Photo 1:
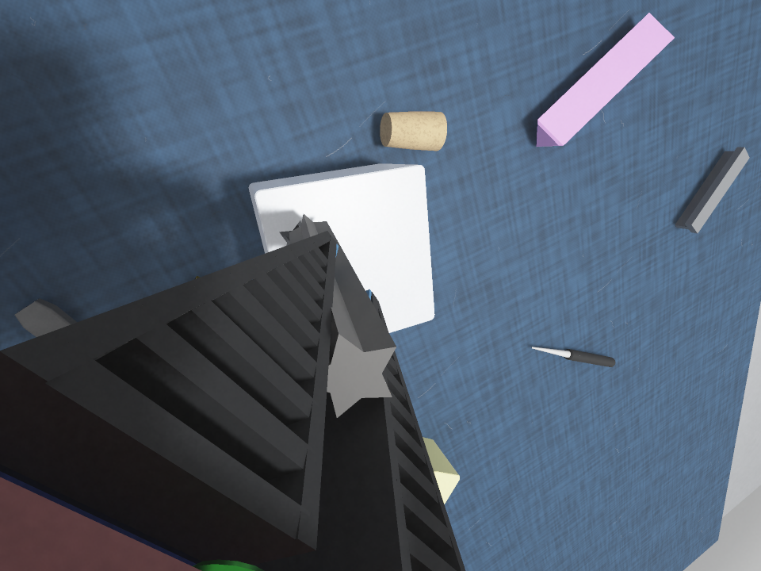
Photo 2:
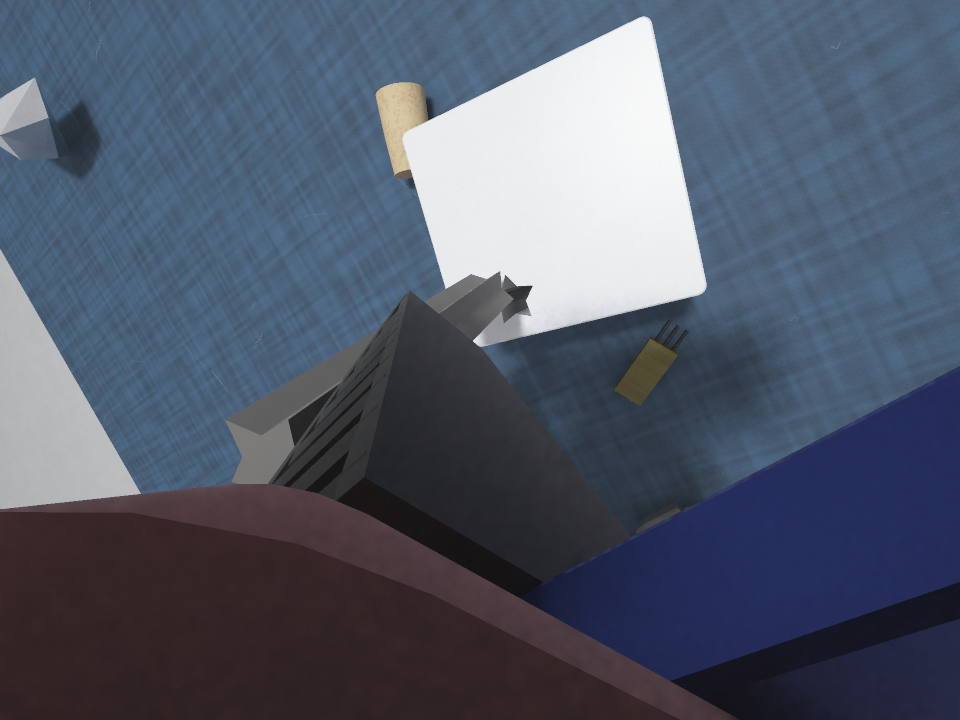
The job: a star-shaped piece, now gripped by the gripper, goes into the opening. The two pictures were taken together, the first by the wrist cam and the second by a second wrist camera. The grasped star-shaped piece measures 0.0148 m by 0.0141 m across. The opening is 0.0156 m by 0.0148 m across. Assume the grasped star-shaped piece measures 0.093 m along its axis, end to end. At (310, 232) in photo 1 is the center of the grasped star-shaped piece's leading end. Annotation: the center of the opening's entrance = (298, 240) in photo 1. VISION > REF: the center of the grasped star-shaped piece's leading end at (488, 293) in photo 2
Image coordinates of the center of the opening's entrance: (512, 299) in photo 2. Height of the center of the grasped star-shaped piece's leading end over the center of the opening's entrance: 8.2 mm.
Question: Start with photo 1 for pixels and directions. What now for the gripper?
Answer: Tilt the star-shaped piece's rear end 7.5° right and 2.5° toward the top of the picture, pivoting on its tip. Roll it 25.8° clockwise, as seen from its rear end. Move the star-shaped piece 3.5 mm left and 4.3 mm toward the bottom of the picture. Then push it straight in.
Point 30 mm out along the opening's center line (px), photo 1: (313, 258)
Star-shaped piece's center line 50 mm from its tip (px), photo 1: (323, 277)
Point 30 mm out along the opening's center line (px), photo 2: (477, 312)
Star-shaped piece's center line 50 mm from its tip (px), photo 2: (421, 347)
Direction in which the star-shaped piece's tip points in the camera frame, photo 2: [0.29, -0.36, 0.89]
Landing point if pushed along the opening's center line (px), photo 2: (497, 290)
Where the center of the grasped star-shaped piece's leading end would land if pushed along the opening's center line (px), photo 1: (306, 229)
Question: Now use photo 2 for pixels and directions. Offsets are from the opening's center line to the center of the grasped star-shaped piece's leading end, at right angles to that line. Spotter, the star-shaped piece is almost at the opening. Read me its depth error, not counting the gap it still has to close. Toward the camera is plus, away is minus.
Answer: -3.7 mm
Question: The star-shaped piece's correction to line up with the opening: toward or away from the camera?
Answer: Toward
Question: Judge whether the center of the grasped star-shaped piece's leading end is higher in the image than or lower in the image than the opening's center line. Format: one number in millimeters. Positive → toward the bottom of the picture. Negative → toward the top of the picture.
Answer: -4.1
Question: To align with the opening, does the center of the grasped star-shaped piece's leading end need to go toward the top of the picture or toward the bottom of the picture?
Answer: Down
